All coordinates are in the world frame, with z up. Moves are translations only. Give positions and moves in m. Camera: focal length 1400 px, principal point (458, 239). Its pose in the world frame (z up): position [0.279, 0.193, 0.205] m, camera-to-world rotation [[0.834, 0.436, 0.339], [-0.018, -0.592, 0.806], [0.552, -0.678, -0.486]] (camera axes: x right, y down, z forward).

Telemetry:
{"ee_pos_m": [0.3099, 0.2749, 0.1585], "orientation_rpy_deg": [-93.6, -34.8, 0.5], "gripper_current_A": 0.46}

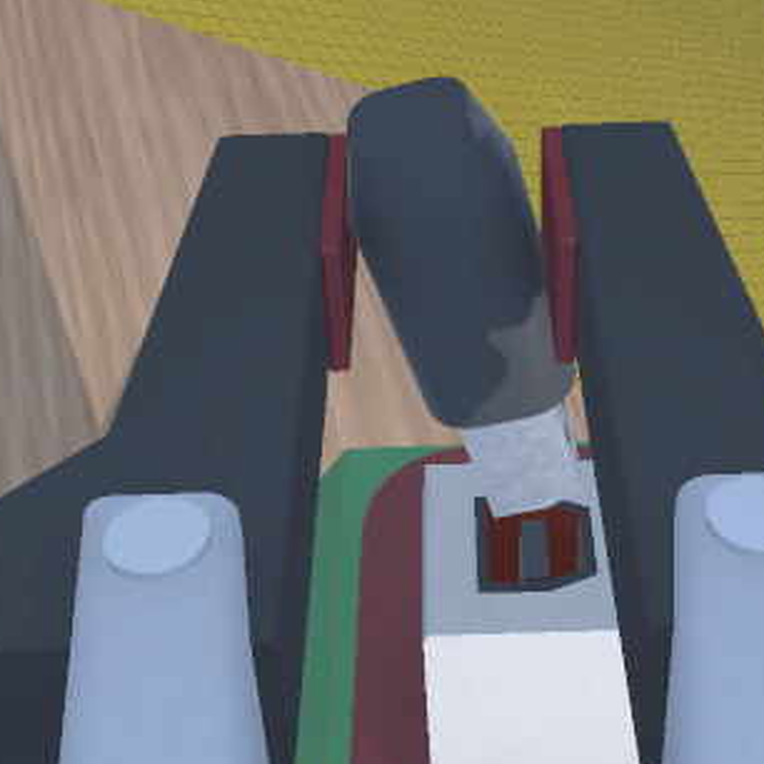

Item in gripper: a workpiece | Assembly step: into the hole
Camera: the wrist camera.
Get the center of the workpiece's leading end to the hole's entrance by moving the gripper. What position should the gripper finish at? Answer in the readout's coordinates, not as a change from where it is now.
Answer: [0.3146, 0.2748, 0.1517]

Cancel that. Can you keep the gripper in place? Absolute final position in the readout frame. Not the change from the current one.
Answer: [0.3099, 0.2749, 0.1585]
